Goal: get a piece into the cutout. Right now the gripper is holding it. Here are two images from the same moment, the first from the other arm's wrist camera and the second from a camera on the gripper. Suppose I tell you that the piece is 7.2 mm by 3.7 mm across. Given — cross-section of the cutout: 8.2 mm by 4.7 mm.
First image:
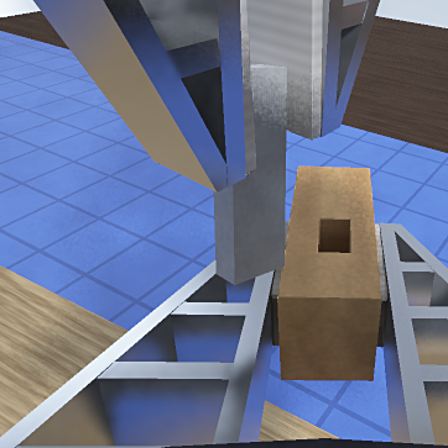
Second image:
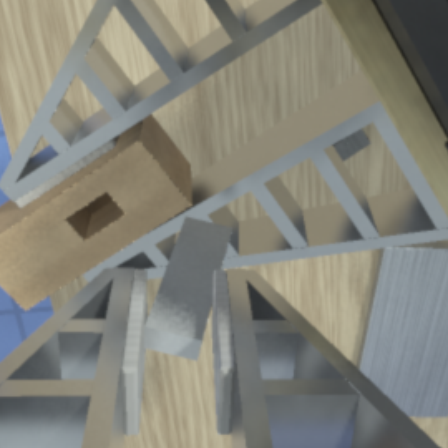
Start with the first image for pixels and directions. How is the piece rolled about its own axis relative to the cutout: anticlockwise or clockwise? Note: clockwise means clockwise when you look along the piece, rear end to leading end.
clockwise
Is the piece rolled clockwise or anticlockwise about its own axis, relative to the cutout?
clockwise
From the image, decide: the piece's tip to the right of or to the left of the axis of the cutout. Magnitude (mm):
left, 11.0 mm
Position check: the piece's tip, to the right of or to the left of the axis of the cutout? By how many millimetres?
left, 11.0 mm
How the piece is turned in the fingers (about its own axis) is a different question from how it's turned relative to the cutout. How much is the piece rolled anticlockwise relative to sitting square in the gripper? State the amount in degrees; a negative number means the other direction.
-7
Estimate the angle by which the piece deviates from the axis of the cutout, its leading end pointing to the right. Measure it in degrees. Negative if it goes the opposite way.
-2
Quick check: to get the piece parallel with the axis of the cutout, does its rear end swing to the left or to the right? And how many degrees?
left, 2 degrees
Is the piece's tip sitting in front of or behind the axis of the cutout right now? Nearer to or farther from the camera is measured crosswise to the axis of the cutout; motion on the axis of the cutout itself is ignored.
in front
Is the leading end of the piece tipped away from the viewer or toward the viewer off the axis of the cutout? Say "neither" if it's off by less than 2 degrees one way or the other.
toward
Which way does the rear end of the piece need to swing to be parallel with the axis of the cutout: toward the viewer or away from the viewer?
toward
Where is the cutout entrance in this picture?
(334, 234)
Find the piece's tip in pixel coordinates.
(251, 269)
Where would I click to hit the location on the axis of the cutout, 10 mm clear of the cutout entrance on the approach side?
(336, 176)
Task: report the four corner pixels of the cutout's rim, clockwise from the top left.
(320, 218), (350, 219), (351, 252), (317, 251)
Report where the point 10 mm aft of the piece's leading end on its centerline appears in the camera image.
(250, 189)
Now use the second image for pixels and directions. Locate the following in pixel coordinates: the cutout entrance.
(95, 217)
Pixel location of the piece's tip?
(207, 231)
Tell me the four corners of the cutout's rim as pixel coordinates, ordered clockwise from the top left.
(64, 219), (106, 192), (125, 214), (84, 241)
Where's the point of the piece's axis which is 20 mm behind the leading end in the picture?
(177, 323)
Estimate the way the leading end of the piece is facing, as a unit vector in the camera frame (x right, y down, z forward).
[0.16, -0.58, 0.80]
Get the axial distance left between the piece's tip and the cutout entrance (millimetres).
5.1 mm
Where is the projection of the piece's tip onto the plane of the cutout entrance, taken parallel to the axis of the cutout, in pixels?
(206, 216)
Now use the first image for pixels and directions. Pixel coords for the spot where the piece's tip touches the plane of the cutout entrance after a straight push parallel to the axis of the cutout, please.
(253, 301)
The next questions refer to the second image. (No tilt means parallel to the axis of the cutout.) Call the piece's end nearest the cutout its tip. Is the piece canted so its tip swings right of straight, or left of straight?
Right
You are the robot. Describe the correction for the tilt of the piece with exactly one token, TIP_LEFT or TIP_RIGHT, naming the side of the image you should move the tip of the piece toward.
TIP_LEFT
